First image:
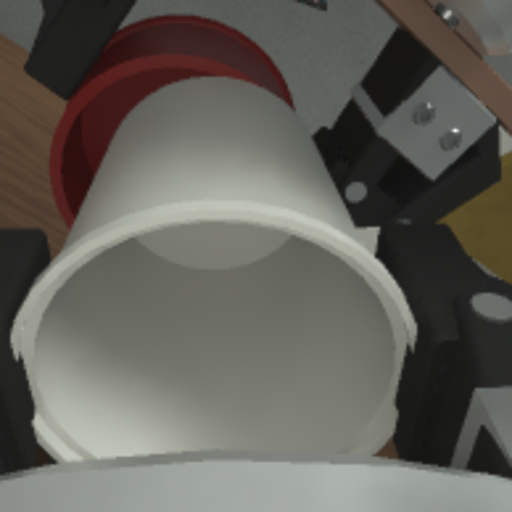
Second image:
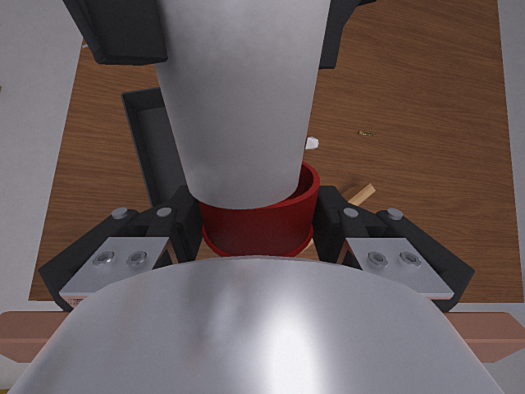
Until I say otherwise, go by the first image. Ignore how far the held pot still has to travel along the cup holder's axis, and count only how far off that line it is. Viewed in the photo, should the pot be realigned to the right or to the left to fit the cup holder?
Left
